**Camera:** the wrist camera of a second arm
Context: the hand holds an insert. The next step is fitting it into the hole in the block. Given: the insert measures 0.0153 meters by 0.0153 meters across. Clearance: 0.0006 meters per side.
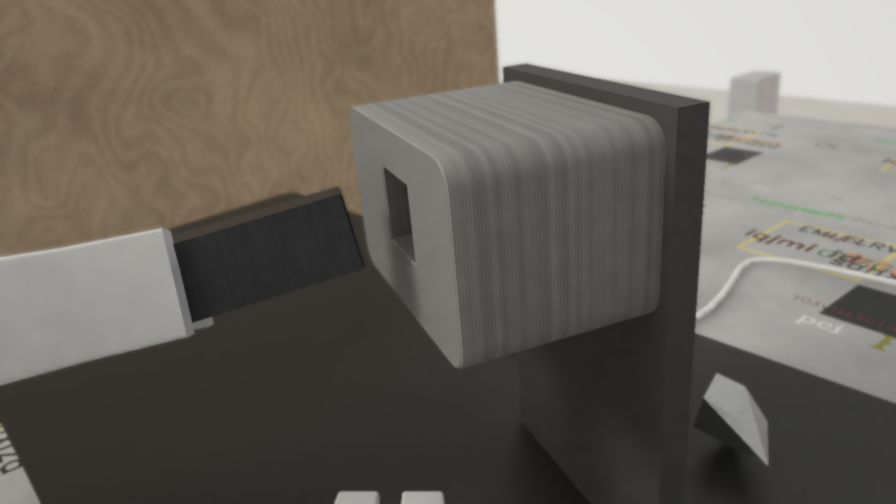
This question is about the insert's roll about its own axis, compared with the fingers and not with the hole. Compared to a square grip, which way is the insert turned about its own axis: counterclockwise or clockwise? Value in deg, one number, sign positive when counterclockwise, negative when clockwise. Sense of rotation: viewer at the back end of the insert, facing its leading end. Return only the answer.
-12
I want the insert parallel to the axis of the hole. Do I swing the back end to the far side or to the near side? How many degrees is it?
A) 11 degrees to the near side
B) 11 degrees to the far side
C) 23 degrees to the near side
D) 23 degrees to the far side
A
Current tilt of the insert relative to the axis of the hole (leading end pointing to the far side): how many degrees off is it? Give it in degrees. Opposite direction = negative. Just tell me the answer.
-11
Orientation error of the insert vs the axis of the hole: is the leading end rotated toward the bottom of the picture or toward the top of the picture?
Up
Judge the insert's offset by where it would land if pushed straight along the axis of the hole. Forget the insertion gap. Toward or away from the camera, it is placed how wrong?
Too far away from the camera
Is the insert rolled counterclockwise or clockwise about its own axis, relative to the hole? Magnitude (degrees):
Counterclockwise, 12 degrees
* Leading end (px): (351, 225)
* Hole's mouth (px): (398, 214)
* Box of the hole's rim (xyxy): [381, 166, 415, 265]
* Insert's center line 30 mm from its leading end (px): (205, 270)
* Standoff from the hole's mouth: 9 mm
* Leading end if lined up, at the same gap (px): (354, 223)
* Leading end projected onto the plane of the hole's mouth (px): (394, 216)
